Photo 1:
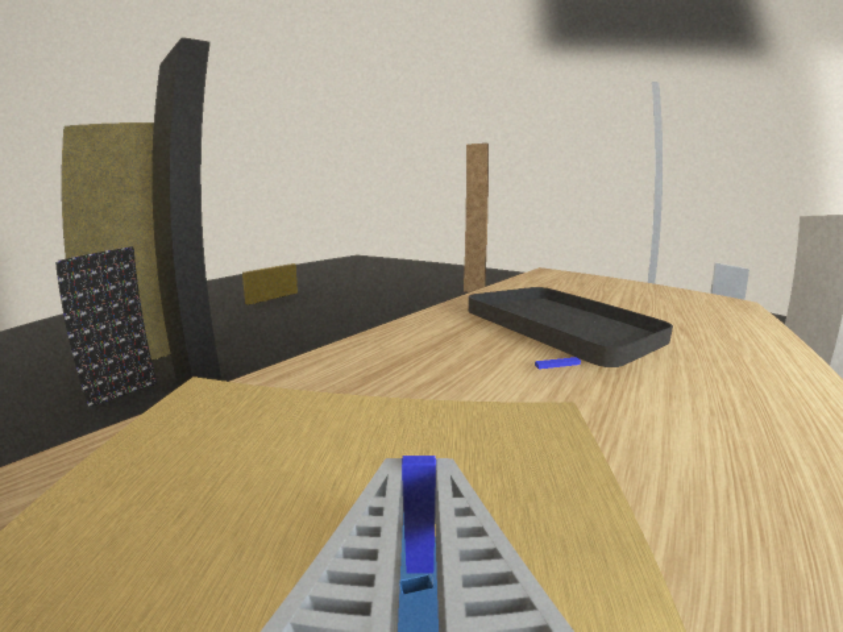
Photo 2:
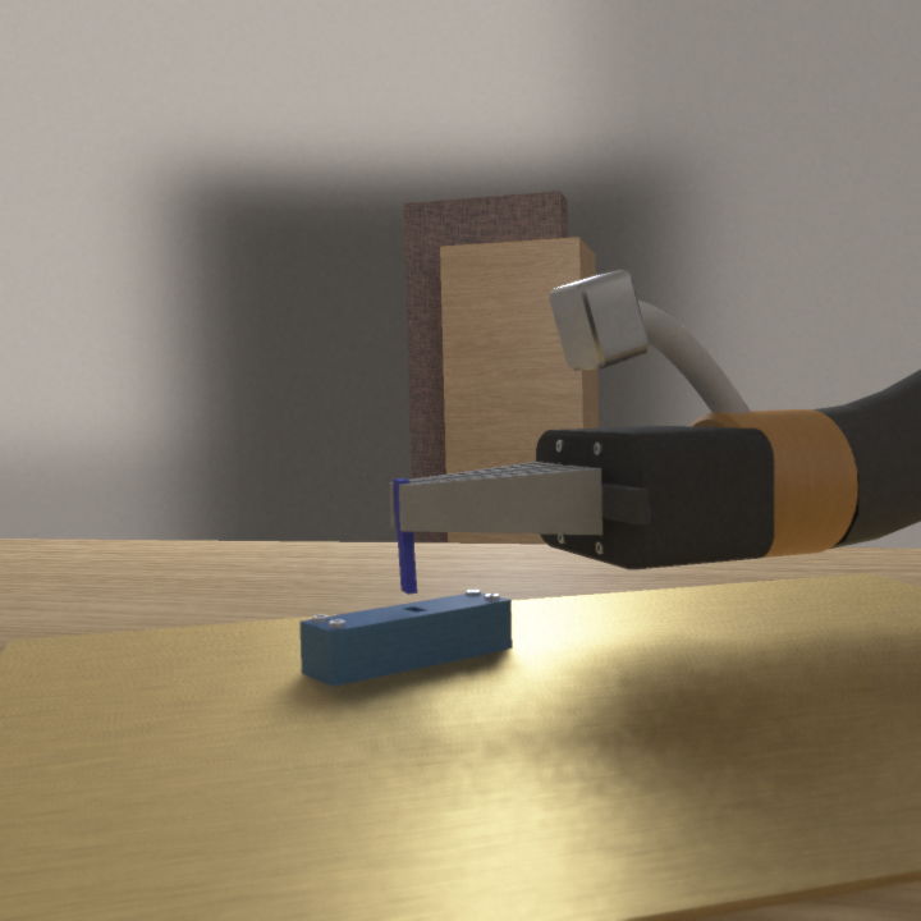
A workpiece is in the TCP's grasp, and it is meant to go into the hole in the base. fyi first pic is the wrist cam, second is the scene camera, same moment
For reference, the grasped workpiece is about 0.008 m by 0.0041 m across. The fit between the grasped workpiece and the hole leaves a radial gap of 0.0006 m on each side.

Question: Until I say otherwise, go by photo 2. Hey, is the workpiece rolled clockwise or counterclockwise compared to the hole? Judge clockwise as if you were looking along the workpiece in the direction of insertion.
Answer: Clockwise
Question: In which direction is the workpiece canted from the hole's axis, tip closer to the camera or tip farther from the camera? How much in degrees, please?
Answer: 1.5° farther
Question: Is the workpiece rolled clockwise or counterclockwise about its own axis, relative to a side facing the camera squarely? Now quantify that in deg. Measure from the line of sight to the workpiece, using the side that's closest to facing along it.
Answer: Unclear from this view: probably between 4.0° clockwise and 25.0° counterclockwise. A closer look or another angle would help.
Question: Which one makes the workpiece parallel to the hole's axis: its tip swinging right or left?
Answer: Left
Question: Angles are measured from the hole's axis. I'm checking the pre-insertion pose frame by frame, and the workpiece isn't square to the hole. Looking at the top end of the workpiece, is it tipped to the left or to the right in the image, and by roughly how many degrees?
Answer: To the left, about 2.2°
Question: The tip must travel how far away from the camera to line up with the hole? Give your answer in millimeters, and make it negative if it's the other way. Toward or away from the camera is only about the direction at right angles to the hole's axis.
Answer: -0.7
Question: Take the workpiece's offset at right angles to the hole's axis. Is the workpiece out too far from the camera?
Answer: Yes
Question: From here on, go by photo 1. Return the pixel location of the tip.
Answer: (420, 569)
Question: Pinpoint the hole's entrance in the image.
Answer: (416, 584)
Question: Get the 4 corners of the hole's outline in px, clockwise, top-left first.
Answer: (399, 580), (427, 574), (432, 587), (403, 593)
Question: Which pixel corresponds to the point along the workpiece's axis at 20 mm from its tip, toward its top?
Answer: (419, 526)
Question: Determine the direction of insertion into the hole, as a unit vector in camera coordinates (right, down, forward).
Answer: [-0.01, 0.96, 0.28]
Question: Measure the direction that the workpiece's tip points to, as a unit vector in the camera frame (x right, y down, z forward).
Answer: [0.00, 0.97, 0.23]
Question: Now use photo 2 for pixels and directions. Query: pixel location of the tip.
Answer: (409, 592)
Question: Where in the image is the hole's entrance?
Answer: (415, 609)
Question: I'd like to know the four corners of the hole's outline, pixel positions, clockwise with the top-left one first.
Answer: (402, 608), (413, 606), (427, 610), (416, 612)
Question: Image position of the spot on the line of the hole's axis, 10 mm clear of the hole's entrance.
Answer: (414, 583)
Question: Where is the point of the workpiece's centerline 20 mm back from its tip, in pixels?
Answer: (405, 540)
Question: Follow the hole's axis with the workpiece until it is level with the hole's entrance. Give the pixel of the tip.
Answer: (409, 609)
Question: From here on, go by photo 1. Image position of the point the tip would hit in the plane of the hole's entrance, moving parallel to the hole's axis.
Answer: (419, 580)
